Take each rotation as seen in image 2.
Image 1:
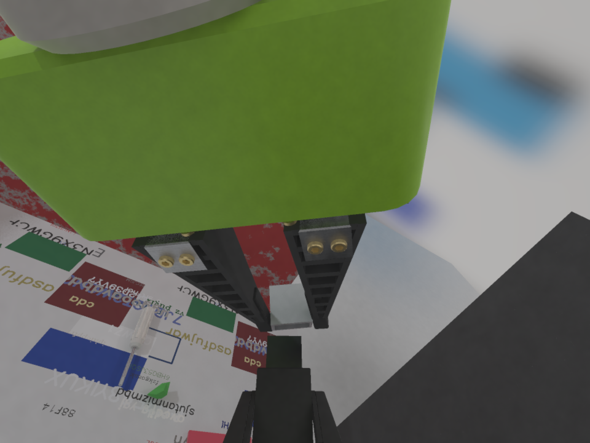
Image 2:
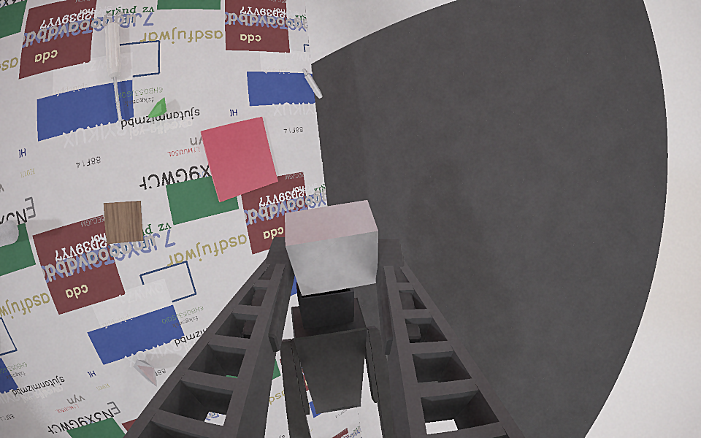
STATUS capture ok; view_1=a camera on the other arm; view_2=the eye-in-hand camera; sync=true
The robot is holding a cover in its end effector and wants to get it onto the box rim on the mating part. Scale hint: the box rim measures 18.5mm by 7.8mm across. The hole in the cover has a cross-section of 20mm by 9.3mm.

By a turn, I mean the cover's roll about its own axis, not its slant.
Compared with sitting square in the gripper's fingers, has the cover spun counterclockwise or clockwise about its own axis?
Counterclockwise
